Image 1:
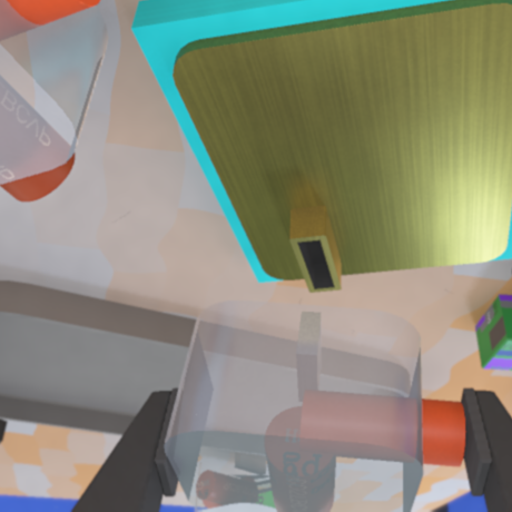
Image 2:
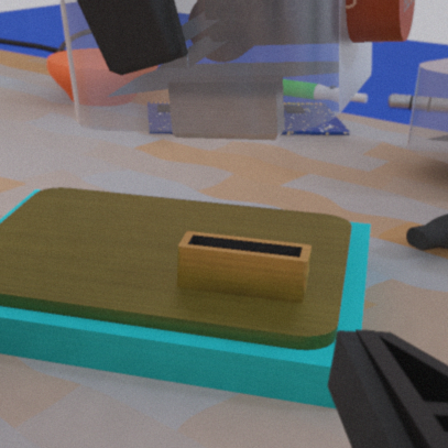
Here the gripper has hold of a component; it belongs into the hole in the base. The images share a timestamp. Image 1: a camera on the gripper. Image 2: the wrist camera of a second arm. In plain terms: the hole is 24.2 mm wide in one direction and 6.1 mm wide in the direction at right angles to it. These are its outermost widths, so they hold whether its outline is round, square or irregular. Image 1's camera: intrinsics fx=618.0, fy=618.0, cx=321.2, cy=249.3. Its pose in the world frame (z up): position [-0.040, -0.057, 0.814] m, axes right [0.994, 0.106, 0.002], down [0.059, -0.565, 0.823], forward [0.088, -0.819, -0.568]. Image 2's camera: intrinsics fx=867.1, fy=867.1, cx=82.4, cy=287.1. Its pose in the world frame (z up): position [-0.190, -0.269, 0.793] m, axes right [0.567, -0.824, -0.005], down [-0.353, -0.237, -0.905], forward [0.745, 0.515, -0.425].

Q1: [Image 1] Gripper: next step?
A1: Tilt the component's tail end 5° right and 6° away from the camera, pivoting on its tip. Twist it 10° counterclockwise, as seen from its tail end. Move the component 0.12 cm right and 0.52 cm away from the camera. Then slide it straight in.
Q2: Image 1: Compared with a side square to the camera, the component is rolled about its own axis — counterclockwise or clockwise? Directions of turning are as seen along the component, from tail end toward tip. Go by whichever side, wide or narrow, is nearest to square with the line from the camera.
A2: Counterclockwise
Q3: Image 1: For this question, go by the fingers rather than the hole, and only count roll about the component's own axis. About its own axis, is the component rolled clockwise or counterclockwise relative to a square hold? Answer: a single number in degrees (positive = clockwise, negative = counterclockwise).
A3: 0
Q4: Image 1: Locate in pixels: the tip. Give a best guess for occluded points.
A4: (312, 336)
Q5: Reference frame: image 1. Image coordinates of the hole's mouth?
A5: (317, 266)
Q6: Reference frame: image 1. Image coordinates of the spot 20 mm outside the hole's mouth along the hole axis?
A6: (316, 331)
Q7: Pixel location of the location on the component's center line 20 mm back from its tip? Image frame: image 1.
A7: (303, 412)
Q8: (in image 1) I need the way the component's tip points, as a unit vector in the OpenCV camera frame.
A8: [0.09, -0.76, 0.65]
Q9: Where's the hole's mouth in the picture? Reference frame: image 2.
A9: (244, 245)
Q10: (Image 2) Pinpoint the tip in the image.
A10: (227, 135)
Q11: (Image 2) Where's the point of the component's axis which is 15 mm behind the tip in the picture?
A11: (223, 63)
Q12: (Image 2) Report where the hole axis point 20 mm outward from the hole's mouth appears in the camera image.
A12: (251, 156)
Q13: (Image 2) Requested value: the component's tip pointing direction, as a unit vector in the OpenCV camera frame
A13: [0.14, 0.88, 0.45]
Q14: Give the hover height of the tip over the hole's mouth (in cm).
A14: 2.41
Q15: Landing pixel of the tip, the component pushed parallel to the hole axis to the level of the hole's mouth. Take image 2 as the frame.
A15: (220, 243)
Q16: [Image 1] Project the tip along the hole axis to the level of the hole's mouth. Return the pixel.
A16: (312, 255)
